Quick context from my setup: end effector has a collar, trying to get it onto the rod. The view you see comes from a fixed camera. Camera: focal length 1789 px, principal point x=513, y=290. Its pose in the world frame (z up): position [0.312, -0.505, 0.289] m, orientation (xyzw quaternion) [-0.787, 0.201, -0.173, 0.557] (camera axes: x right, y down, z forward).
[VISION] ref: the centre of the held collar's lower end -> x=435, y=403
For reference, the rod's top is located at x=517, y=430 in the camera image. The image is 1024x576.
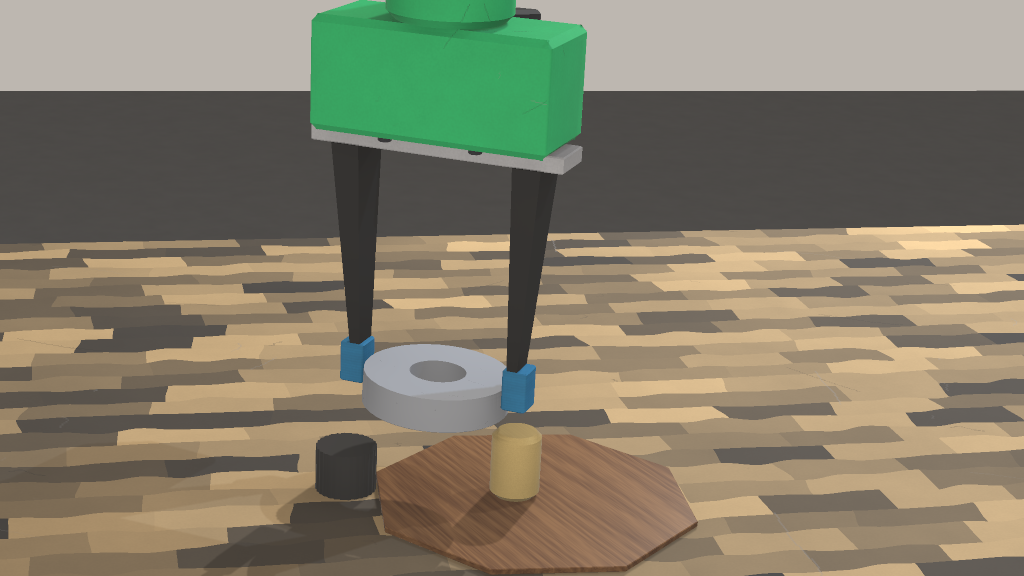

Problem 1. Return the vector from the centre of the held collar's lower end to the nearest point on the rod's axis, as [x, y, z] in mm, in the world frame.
[22.7, -22.4, 0.0]

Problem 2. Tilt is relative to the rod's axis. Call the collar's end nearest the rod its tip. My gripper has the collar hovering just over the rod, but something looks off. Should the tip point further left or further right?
Further right.

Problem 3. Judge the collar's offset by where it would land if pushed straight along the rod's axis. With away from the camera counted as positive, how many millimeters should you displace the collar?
-7.8 mm

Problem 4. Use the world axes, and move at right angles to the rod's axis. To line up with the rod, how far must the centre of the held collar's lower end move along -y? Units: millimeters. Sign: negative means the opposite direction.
22.4

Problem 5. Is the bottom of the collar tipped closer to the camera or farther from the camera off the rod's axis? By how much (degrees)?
0°

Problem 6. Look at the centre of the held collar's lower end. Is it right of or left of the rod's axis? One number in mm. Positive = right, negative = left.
-30.9

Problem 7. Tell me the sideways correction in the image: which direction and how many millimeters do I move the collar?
Right, 30.9 mm

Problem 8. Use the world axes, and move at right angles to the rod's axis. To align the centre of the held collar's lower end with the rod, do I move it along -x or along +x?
+x

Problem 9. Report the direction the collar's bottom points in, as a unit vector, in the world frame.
[-0.03, 0.03, -1.00]
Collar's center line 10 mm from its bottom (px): x=437, y=378
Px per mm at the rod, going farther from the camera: 1.1
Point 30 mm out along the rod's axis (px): x=521, y=354
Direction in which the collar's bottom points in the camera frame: [-0.09, 0.94, 0.33]
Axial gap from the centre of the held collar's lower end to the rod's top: 6.3 mm
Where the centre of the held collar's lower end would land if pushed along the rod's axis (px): x=434, y=418
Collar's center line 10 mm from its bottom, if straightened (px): x=436, y=378
